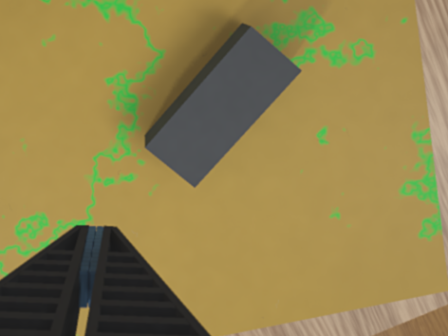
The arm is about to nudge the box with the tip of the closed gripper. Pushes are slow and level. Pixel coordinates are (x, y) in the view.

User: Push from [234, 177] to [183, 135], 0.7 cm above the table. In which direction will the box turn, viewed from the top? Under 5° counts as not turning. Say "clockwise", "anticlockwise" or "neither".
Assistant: clockwise

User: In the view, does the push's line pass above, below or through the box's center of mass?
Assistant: Below it

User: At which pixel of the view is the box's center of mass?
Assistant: [218, 104]

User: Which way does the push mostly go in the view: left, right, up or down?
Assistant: left
